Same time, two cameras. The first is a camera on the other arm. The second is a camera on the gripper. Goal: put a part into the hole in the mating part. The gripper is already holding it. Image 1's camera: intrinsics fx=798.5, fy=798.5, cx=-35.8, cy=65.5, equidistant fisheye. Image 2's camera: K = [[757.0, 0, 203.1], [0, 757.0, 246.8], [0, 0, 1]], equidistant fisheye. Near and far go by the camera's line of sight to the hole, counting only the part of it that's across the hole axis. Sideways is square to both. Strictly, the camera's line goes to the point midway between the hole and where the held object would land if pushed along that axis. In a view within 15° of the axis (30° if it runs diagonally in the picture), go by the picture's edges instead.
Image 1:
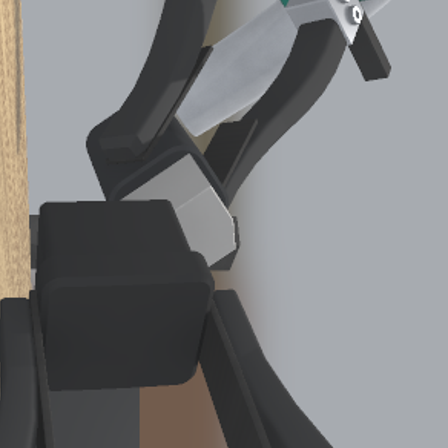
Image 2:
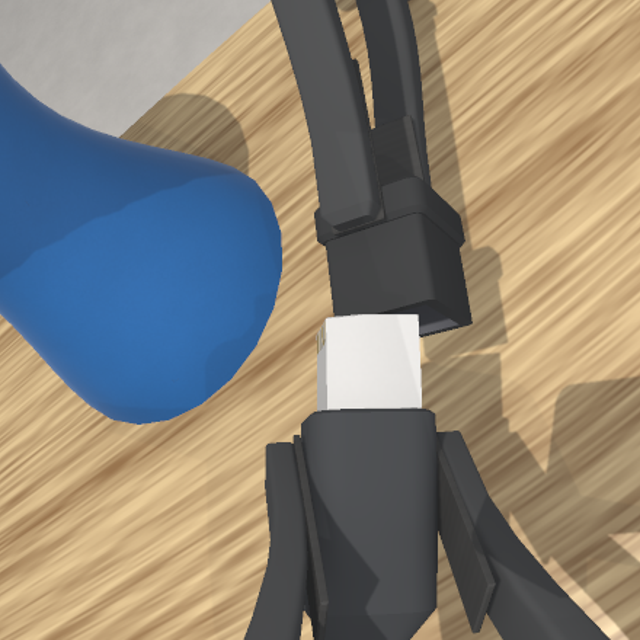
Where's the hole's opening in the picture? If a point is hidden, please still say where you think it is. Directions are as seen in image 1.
x=102, y=249

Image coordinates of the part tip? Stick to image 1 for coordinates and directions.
x=190, y=241

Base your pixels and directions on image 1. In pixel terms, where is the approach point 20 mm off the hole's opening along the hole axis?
x=87, y=191

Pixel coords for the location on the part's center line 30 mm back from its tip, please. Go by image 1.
x=154, y=174

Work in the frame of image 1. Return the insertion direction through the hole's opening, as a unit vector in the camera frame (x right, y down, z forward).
[0.00, 0.38, -0.93]

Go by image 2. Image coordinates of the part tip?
x=363, y=326

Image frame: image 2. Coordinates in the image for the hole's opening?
x=406, y=324

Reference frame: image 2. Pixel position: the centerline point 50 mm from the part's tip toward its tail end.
x=364, y=622

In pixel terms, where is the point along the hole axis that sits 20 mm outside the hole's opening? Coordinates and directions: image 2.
x=419, y=428

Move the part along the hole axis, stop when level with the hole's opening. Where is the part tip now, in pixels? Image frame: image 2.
x=361, y=307

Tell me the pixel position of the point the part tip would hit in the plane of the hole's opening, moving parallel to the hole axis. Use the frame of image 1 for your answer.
x=194, y=252

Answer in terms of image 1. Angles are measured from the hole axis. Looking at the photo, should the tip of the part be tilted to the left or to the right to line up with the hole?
To the left.

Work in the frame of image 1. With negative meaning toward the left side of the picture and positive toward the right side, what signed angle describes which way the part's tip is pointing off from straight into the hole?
+2°

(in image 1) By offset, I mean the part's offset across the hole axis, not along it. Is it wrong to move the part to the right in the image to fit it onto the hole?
Yes

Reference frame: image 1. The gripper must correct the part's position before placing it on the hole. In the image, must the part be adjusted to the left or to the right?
To the left

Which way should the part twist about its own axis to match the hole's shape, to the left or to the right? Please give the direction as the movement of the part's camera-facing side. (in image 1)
Right

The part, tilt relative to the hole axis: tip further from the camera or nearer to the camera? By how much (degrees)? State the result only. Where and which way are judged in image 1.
Nearer, 5 deg

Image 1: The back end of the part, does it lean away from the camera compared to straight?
Yes

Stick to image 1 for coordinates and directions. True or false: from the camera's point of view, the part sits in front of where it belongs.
False

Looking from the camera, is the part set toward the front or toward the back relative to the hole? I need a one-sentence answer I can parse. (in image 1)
It is set toward the back.

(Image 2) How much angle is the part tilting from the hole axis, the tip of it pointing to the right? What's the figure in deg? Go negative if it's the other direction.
5

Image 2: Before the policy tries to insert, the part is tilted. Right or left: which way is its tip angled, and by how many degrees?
Right, 5 degrees
